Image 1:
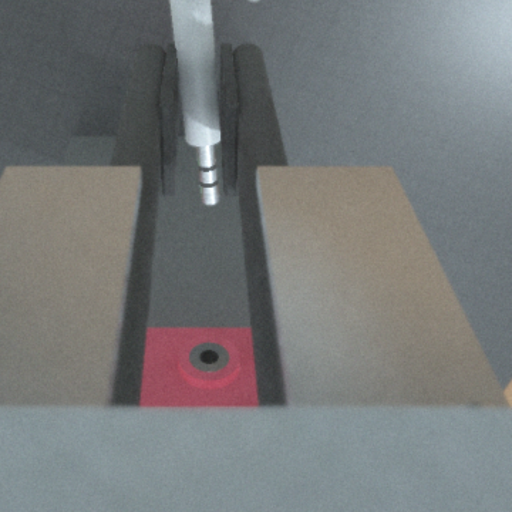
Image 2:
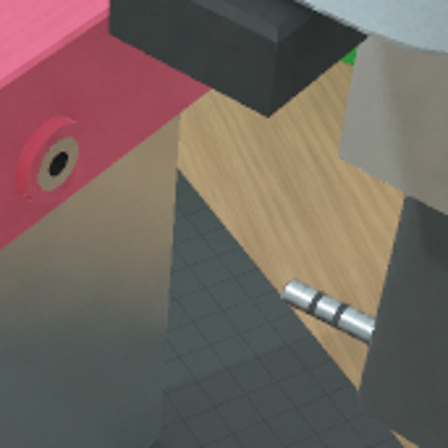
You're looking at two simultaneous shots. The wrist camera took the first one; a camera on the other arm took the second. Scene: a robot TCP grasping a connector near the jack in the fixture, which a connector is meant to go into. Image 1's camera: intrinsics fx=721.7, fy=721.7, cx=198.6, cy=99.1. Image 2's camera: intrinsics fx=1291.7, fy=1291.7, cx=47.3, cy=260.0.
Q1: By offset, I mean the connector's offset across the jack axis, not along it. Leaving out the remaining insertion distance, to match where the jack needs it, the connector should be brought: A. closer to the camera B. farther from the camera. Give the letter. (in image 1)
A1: B

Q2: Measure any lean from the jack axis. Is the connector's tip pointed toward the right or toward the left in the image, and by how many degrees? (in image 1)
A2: Toward the right, 5°

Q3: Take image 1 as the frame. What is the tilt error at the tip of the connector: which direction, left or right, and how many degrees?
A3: Right, 5°
